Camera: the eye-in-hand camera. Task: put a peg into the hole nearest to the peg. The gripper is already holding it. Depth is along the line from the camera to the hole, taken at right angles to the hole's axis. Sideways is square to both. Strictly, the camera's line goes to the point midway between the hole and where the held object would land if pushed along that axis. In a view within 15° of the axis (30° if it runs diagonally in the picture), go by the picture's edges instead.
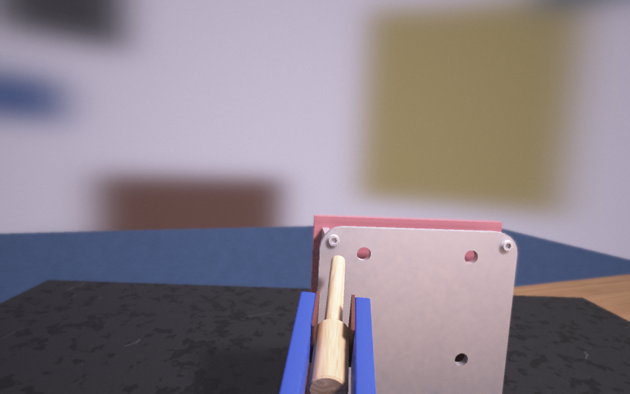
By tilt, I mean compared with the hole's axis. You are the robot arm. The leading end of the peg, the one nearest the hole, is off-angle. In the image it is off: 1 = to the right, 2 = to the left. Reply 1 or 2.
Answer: 1

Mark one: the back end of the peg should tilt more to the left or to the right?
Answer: right

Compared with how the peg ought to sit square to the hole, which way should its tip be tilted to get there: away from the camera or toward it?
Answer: Away from the camera

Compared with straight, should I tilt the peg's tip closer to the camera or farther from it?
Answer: Farther from the camera.

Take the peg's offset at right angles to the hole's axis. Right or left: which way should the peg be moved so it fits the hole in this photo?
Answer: right
